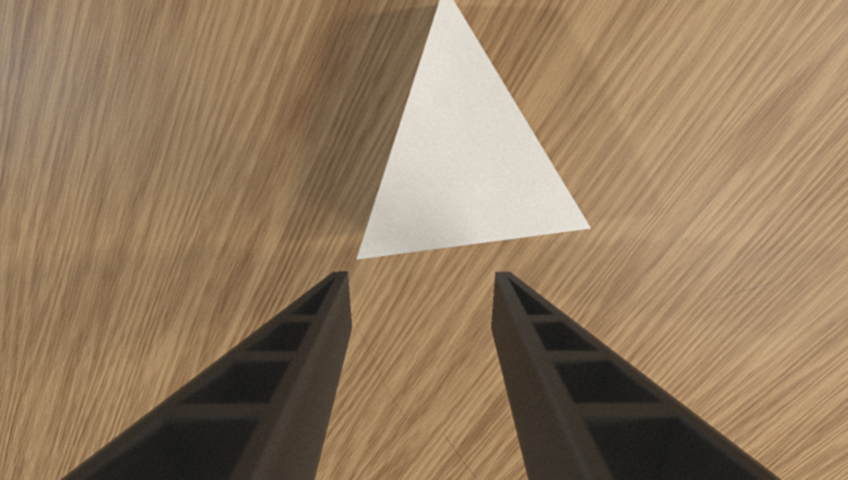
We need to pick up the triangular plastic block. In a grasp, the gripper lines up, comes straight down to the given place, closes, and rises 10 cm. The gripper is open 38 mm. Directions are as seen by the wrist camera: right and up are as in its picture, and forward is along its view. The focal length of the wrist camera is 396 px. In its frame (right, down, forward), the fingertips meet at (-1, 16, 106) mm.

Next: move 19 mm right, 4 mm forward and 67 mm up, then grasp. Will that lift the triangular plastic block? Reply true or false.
false
